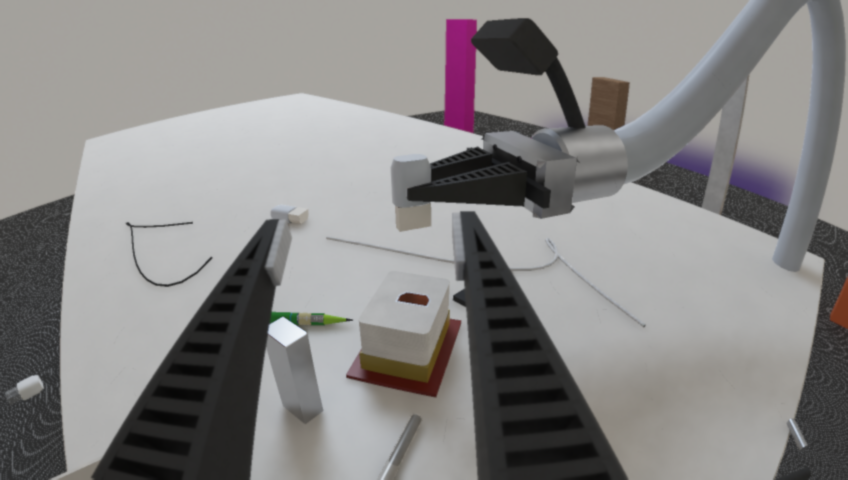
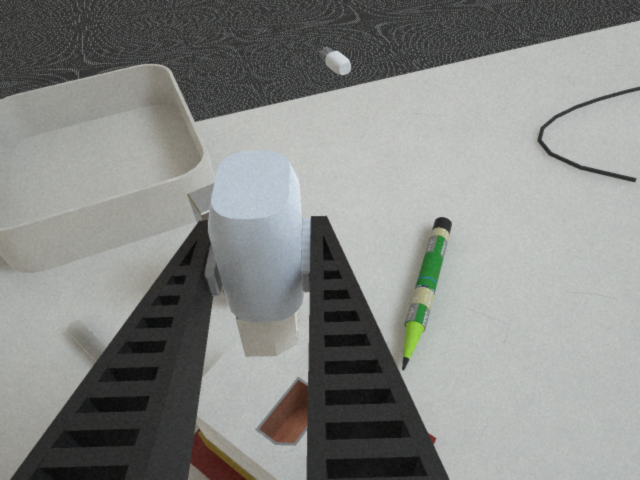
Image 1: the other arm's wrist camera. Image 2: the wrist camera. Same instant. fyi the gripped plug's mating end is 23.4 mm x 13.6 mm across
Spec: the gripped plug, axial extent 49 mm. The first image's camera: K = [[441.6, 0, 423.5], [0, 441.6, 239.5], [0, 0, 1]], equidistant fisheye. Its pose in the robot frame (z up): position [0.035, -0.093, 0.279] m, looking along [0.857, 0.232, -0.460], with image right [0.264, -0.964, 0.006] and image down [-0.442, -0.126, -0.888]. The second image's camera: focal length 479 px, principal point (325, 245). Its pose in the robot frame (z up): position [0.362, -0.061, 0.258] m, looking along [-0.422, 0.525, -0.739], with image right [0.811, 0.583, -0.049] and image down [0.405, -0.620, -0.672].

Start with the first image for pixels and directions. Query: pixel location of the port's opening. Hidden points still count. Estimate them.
(414, 298)

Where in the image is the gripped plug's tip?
(412, 225)

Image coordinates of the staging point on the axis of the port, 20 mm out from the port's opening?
(414, 276)

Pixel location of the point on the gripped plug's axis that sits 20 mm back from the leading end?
(411, 198)

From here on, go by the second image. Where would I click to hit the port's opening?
(293, 413)

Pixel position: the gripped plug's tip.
(274, 319)

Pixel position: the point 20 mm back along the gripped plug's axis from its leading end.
(266, 273)

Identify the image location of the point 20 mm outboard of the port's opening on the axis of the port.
(287, 389)

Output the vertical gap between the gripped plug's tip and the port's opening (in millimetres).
62

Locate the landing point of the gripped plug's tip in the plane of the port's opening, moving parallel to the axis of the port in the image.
(295, 411)

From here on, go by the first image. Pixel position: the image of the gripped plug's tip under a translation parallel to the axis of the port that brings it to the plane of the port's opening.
(412, 298)

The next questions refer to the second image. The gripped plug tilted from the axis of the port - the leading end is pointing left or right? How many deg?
2° left

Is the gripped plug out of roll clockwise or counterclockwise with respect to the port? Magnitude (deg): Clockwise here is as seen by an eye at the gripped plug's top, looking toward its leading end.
37° counterclockwise

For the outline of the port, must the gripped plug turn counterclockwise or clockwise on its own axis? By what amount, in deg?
37° clockwise

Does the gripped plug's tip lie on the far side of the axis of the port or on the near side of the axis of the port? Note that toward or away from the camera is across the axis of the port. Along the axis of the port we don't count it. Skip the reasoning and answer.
Far side

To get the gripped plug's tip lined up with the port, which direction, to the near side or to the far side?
Near side
